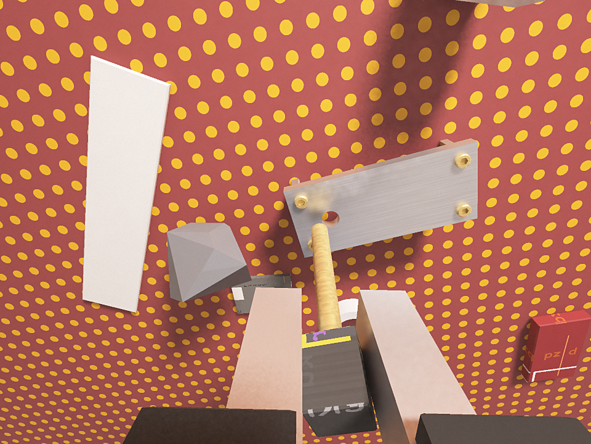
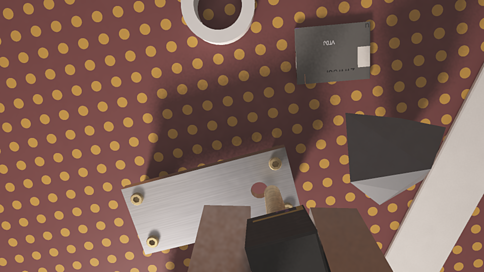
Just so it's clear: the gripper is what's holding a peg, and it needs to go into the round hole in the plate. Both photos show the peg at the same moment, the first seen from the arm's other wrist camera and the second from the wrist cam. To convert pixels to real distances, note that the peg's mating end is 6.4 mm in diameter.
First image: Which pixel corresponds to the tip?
[319, 229]
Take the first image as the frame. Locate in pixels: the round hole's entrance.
[330, 219]
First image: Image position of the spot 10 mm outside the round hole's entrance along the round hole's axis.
[333, 231]
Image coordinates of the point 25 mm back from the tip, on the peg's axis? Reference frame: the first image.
[324, 279]
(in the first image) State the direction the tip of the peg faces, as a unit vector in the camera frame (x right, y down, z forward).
[-0.01, -0.60, 0.80]
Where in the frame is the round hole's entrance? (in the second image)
[259, 190]
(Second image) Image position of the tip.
[272, 193]
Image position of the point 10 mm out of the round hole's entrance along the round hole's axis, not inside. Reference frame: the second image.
[260, 199]
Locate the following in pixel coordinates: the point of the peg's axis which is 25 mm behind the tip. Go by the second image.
[276, 211]
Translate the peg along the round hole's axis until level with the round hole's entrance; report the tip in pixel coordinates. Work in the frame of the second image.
[271, 187]
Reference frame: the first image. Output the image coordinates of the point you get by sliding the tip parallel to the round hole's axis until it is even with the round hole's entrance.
[318, 222]
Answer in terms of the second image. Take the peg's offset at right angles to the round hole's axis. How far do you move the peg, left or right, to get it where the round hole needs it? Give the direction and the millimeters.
5 mm left
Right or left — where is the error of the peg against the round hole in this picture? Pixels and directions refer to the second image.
Right
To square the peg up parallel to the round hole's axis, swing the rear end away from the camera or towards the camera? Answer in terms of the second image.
Away
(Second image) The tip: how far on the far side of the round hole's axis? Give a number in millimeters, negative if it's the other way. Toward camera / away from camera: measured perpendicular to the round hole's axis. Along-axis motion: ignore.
-1
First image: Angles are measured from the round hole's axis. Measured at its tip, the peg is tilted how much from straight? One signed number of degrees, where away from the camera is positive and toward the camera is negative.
-9°
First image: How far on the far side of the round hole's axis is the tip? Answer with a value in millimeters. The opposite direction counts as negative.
0
